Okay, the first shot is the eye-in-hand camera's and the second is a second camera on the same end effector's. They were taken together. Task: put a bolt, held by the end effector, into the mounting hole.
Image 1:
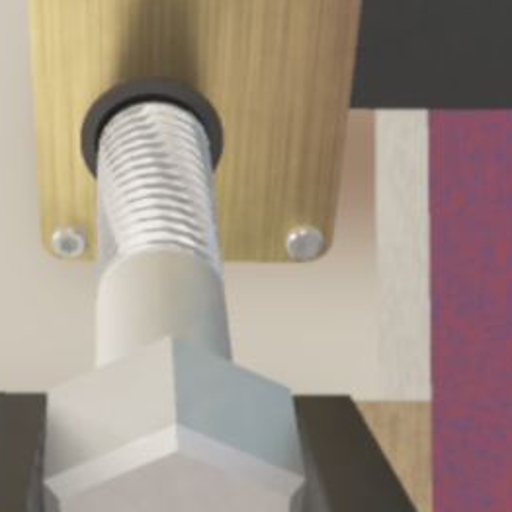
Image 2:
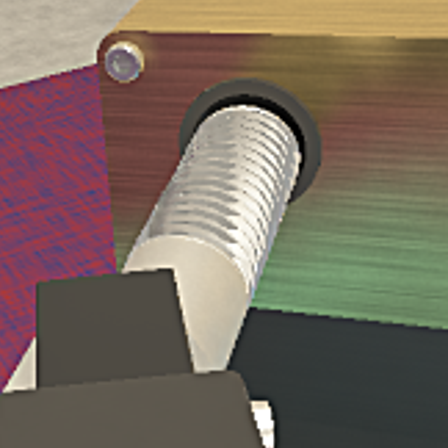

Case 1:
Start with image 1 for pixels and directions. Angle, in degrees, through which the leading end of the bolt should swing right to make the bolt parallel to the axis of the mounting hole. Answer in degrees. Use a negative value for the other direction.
1
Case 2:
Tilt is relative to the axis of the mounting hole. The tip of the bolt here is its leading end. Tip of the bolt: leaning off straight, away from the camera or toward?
Away
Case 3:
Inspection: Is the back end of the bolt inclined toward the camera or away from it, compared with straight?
The back end is inclined 2° toward the camera.
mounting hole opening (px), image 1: [151, 143]
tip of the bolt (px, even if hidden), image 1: [153, 148]
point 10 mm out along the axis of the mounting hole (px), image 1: [151, 174]
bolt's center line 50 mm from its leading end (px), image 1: [162, 320]
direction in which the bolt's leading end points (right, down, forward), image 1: [-0.01, -0.59, 0.81]
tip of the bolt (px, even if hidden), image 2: [246, 154]
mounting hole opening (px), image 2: [248, 148]
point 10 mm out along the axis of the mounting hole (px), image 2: [234, 173]
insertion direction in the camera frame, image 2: [0.38, -0.56, 0.74]
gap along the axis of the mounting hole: 2 mm
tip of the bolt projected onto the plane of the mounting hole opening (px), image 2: [248, 150]
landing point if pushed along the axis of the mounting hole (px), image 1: [153, 143]
